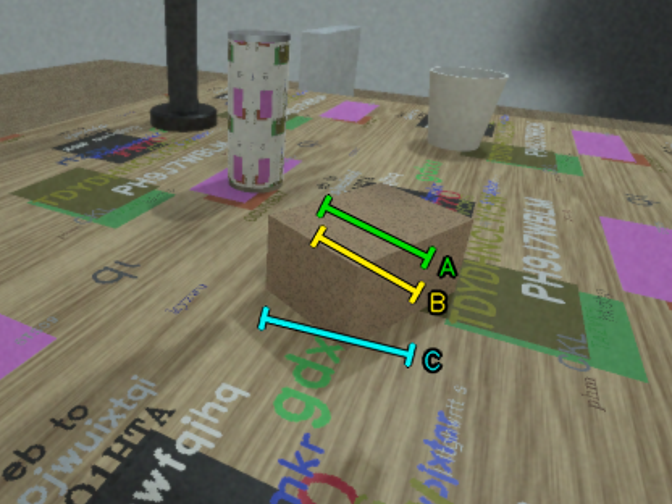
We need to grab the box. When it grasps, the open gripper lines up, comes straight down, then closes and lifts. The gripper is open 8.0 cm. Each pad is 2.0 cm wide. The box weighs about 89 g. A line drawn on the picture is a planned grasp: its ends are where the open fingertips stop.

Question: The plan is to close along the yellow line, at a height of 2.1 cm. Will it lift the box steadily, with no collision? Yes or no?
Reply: Yes
